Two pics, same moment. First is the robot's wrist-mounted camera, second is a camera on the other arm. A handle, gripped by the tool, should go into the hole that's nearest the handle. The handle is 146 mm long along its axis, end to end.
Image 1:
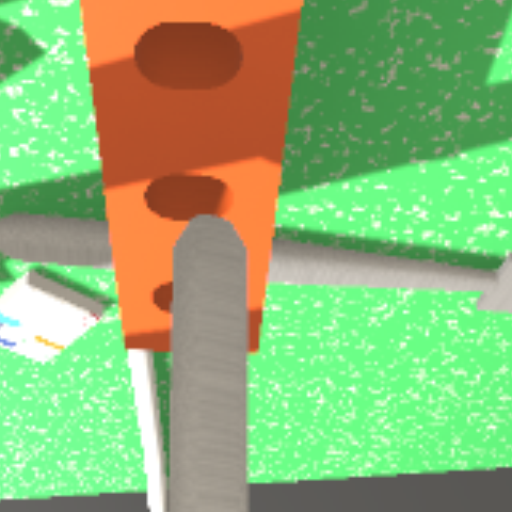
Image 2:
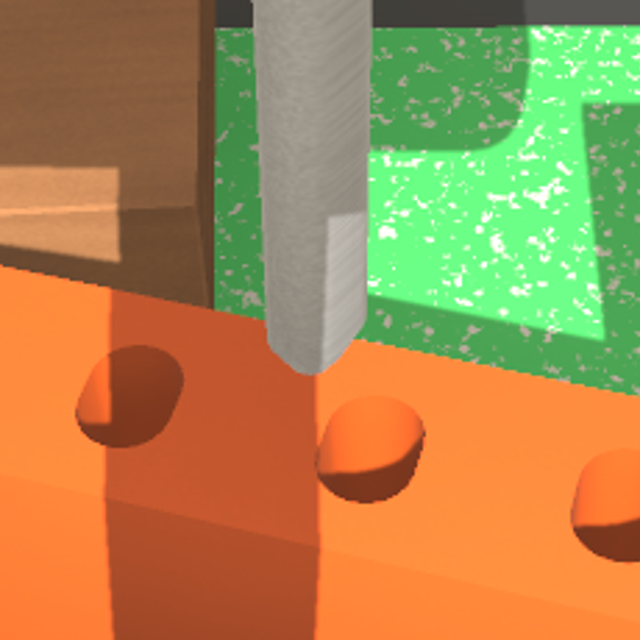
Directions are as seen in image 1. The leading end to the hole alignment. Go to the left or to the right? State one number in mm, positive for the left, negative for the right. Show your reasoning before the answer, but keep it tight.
Leading end at (211, 226), hole at (189, 198)
Gap along the axis ≈ 9.2 mm
Pushed straight in, it lands at (213, 169)
Its miss has a component of 23.3 px to the right
Scale that way ≈ 6.86 px/mm
Offset = 23.3 / 6.86 = 3.4 mm
Answer: 3.4
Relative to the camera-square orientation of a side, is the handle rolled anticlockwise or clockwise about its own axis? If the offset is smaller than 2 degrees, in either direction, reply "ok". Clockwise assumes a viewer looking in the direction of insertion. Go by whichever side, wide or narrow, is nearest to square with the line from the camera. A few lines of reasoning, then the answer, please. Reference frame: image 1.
Across its leading end, its midline runs from (189, 220) to (232, 231)
Square to the camera, that would run from (188, 226) to (234, 226)
So it's rolled about 23° clockwise
Answer: Clockwise
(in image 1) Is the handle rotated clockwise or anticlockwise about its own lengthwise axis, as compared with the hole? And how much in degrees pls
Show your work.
Across its leading end, its midline runs from (189, 220) to (232, 231)
Matched to the hole, that would run from (188, 226) to (234, 226)
So it's rolled about 22° clockwise
Answer: Clockwise, 22 degrees
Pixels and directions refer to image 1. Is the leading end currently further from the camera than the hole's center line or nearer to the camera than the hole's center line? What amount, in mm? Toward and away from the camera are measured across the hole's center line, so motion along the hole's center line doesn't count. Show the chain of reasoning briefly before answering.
Image 1: leading end at (211, 226), hole at (189, 198)
Image 2: leading end at (317, 351), hole at (370, 448)
Let g be the gap along the axis, d the offset away from image 1's camera, and s the offset to the right in image 1
s ≈ 3.4 mm
In image 1 it looks 3.4 mm out along the axis: 0.79 g + 0.61 d - 0.01 s = 3.4
In image 2 it looks -4.9 mm across the axis (right is positive): 0.95 d + 0.31 s = -4.9
Solving: g = 9.2 mm, d = -6.3 mm
Answer: Nearer, 6.3 mm
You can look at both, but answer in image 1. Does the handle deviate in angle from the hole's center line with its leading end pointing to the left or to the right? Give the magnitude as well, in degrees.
Left, 2 degrees
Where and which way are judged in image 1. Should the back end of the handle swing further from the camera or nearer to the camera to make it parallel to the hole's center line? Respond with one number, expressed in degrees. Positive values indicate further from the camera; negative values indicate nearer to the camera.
-1
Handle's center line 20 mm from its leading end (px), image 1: (209, 357)
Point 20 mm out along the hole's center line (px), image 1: (182, 319)
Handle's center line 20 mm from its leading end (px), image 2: (315, 207)
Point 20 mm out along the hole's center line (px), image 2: (366, 319)
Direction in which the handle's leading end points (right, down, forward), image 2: [0.03, 0.65, 0.76]
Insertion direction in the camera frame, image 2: [0.06, 0.64, 0.77]
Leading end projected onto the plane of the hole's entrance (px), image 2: (320, 407)
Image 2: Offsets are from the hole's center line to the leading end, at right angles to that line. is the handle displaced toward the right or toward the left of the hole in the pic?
toward the left
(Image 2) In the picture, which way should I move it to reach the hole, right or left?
right
